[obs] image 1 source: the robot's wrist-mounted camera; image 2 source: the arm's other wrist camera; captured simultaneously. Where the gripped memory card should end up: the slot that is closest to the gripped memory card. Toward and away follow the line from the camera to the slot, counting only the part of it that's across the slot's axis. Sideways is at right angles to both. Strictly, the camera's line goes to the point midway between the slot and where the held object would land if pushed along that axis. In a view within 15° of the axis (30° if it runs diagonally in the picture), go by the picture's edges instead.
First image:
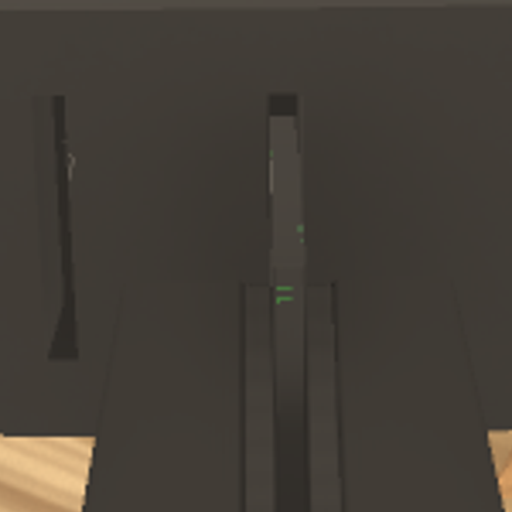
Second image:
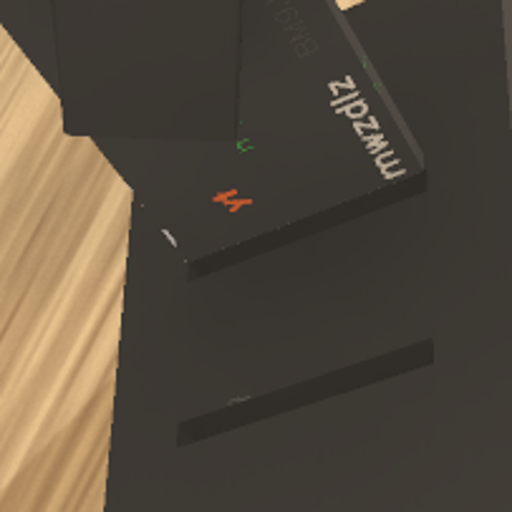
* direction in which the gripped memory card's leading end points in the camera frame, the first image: [-0.01, -0.19, 0.98]
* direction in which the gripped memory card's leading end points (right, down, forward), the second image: [0.50, 0.45, 0.74]
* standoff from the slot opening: 2 mm
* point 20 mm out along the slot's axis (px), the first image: [289, 329]
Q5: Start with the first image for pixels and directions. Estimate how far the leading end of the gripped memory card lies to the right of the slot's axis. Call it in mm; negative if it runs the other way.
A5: 0
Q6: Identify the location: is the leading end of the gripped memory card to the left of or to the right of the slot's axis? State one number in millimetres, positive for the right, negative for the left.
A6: 0
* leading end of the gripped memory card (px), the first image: [283, 249]
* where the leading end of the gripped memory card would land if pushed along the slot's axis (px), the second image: [311, 225]
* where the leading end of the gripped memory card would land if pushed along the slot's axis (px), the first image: [283, 241]
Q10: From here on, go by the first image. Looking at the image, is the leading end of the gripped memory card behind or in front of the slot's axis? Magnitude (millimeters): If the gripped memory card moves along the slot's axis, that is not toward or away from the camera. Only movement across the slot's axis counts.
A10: behind, 1 mm
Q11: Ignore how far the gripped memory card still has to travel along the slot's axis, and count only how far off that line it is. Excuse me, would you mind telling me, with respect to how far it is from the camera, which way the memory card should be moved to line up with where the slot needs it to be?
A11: Nearer the camera
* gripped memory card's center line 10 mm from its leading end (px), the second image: [250, 134]
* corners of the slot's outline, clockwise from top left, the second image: [188, 260], [426, 168], [427, 190], [187, 282]
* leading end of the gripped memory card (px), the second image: [302, 211]
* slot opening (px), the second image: [302, 227]
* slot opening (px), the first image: [285, 231]
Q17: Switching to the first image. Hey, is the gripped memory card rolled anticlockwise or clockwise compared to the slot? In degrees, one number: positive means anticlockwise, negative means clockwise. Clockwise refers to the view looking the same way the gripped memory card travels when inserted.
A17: 0
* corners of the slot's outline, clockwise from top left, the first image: [267, 93], [301, 93], [302, 359], [270, 359]
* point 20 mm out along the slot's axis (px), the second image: [194, 69]
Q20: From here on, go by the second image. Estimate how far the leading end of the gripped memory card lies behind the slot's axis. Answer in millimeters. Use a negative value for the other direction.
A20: -1
